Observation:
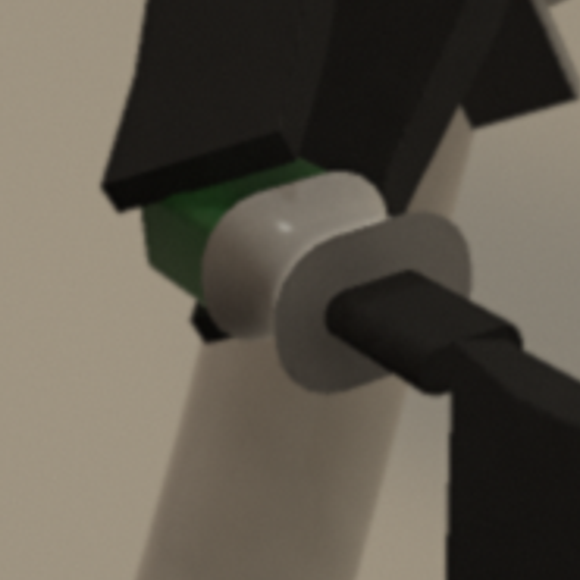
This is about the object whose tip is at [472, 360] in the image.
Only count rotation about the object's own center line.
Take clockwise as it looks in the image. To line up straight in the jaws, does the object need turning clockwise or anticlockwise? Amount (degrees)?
24° anticlockwise
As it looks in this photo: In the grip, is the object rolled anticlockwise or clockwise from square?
Clockwise
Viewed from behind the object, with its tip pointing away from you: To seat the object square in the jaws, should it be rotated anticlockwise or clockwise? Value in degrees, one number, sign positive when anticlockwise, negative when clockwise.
-24
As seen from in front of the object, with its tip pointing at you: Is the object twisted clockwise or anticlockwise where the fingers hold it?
Clockwise
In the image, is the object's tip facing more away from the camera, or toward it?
Toward
